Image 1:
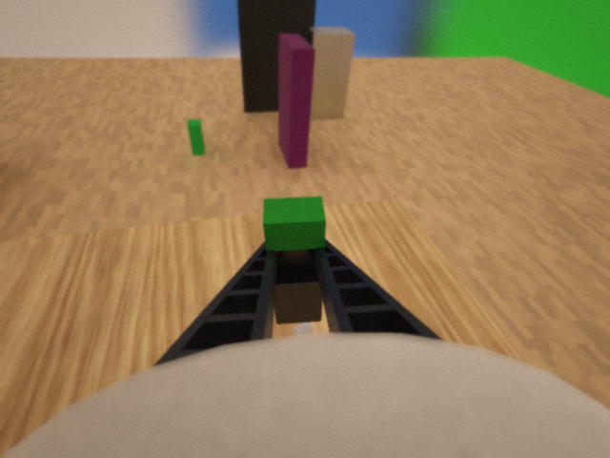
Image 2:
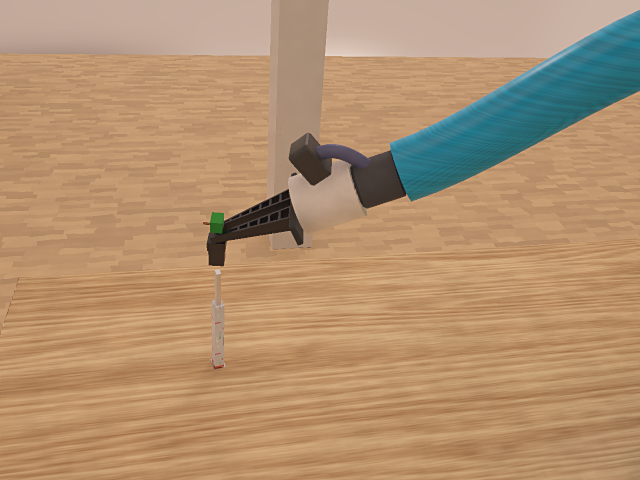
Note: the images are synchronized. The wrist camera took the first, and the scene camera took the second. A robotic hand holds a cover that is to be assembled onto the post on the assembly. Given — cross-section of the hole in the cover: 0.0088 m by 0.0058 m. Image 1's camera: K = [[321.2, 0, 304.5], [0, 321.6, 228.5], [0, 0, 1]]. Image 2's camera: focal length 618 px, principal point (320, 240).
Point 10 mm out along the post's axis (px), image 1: (303, 316)

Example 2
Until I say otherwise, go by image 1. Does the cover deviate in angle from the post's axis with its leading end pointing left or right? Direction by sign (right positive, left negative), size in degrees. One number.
0
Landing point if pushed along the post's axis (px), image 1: (298, 327)
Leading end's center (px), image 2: (217, 260)
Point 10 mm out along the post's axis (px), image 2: (217, 264)

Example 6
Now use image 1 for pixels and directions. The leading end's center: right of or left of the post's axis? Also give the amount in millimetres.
2 mm left

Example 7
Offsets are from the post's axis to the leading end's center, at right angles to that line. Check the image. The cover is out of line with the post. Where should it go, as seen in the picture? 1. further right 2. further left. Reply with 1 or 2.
1
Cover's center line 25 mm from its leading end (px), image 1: (296, 270)
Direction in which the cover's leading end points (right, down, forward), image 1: [0.01, 0.73, 0.69]
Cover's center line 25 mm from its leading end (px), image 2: (217, 241)
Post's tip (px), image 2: (217, 271)
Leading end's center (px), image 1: (298, 306)
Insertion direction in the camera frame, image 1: [0.01, 0.73, 0.69]
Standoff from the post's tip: 18 mm

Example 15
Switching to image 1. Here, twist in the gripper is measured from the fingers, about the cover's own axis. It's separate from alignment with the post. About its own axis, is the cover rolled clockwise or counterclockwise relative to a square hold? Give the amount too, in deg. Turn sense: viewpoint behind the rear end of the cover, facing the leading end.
0°
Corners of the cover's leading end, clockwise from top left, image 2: (210, 254), (225, 255), (223, 266), (208, 265)

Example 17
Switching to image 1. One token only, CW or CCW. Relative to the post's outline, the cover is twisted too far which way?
CW

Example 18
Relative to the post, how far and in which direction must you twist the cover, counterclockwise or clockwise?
Twist it 21° counterclockwise.
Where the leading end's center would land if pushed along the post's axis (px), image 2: (217, 273)
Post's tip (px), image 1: (303, 327)
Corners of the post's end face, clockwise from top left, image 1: (293, 326), (309, 320), (313, 329), (298, 335)
